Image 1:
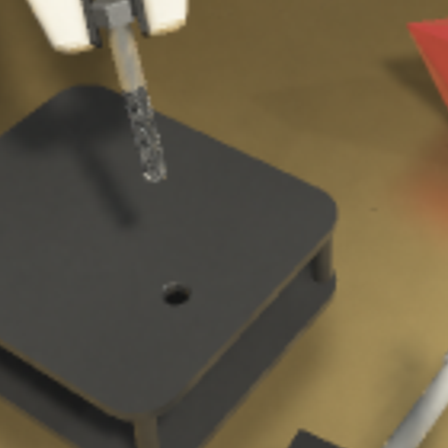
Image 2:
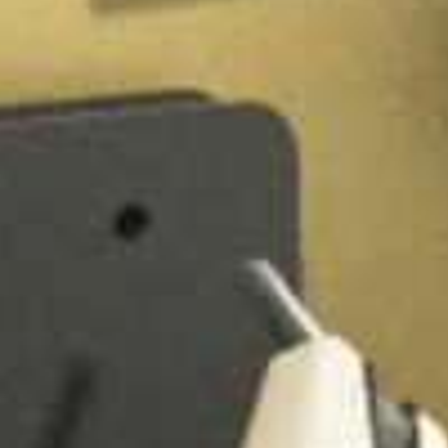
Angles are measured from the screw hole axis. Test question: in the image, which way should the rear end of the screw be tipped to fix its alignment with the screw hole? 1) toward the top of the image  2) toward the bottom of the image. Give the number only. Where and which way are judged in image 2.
1
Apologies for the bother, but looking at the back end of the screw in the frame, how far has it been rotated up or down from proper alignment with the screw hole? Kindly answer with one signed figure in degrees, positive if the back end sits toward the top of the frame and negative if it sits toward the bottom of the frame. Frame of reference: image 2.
-17°
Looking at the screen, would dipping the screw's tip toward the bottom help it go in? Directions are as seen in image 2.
Yes
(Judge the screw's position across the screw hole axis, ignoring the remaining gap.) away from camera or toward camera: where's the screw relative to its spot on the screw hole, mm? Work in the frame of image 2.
away from camera, 2 mm
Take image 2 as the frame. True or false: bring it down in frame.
True
